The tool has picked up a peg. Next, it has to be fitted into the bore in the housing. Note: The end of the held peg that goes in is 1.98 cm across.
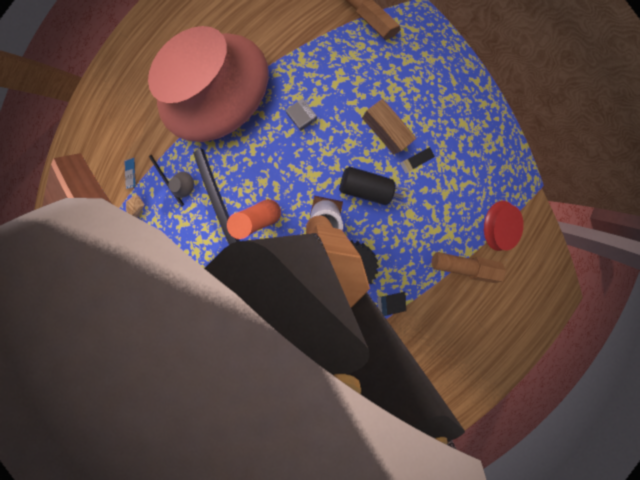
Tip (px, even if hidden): (318, 227)
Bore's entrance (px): (325, 226)
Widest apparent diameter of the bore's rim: 25 px
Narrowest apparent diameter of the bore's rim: 24 px
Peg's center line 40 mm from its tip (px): (322, 240)
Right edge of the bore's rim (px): (338, 227)
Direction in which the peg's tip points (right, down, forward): [-0.06, -0.25, 0.97]
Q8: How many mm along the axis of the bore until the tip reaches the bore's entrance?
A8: Hard to tell from this far: about 1 to 22 mm. A closer look would help.
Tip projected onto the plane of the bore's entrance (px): (318, 224)
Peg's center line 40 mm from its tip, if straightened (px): (317, 244)
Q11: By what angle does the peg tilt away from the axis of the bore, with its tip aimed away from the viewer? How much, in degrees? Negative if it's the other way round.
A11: 5
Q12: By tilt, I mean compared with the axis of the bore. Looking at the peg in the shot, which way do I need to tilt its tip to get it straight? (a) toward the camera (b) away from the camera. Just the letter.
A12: a
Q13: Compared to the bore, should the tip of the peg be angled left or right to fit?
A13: Right.
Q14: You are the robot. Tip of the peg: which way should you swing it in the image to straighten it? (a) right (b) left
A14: a
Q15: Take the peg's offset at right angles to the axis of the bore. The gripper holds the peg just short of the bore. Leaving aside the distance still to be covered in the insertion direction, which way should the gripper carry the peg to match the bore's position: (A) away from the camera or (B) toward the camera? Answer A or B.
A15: A
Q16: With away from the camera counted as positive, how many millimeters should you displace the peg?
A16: 1.5 mm
